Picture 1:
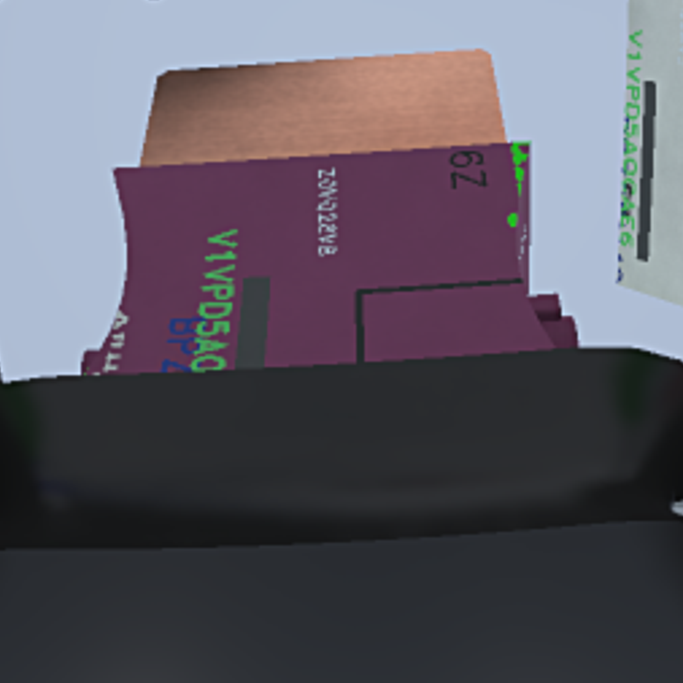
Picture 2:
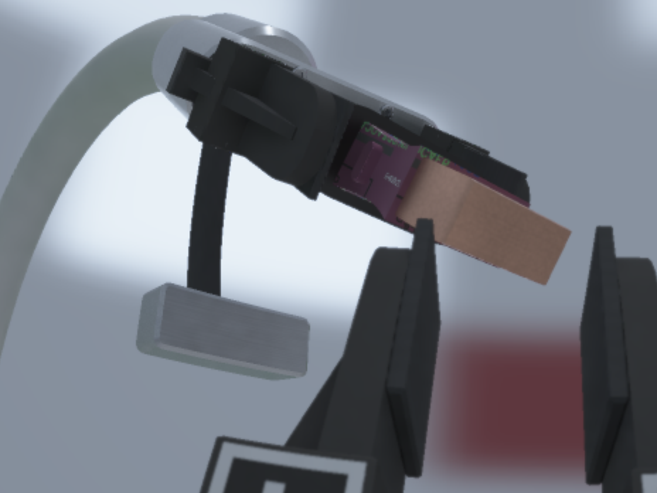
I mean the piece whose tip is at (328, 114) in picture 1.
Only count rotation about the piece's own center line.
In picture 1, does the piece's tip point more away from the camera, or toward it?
away
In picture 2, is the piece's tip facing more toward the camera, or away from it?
toward
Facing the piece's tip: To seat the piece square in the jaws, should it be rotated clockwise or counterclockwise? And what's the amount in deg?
counterclockwise, 6 deg
